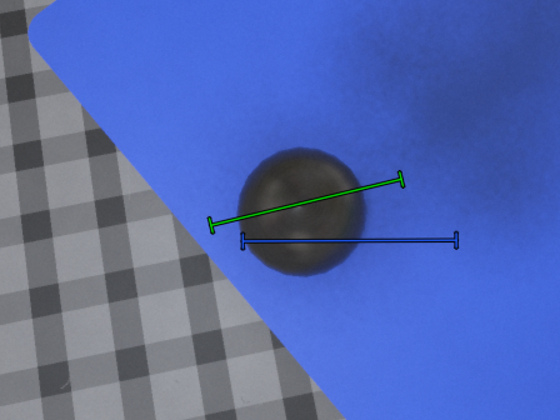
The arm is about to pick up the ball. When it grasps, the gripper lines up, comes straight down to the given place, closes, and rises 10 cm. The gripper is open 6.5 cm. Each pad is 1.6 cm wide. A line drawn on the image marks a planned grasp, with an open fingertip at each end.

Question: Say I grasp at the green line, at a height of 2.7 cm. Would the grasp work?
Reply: Yes.
